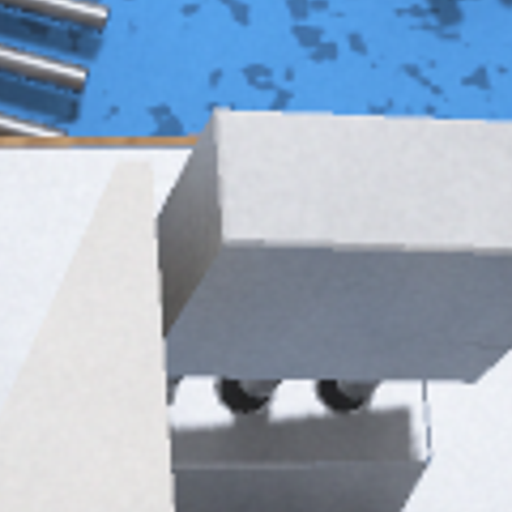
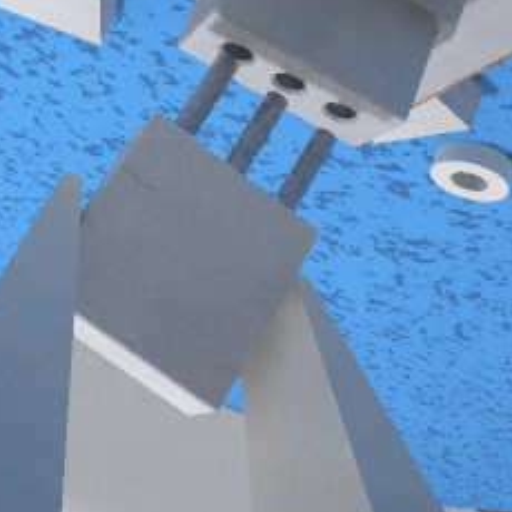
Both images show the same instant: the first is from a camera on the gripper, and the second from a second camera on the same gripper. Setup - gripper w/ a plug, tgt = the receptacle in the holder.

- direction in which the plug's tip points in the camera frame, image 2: [0.51, -0.79, 0.34]
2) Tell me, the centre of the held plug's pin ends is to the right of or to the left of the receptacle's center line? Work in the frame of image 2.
left
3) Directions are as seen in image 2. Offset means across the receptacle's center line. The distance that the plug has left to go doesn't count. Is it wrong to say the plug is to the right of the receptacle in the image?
Yes
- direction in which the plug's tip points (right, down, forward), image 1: [-0.18, 0.43, 0.88]
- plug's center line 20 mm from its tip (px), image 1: [327, 292]
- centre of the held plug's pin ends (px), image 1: [258, 378]
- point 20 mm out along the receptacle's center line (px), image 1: [267, 299]
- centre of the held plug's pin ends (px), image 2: [277, 99]
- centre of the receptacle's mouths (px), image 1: [245, 386]
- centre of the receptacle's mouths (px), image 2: [288, 84]
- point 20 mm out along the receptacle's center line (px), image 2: [235, 217]
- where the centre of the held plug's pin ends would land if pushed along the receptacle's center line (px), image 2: [284, 80]
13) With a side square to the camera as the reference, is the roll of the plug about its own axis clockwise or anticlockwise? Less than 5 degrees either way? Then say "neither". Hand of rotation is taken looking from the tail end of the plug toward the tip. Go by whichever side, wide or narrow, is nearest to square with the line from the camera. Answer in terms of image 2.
clockwise
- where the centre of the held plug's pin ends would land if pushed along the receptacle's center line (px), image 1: [255, 390]
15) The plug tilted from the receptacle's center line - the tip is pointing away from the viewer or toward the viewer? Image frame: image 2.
away
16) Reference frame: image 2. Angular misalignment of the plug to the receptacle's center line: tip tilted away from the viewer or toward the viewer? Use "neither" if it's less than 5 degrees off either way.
neither
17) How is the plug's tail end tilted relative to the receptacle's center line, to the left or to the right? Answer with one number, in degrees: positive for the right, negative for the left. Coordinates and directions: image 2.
-9
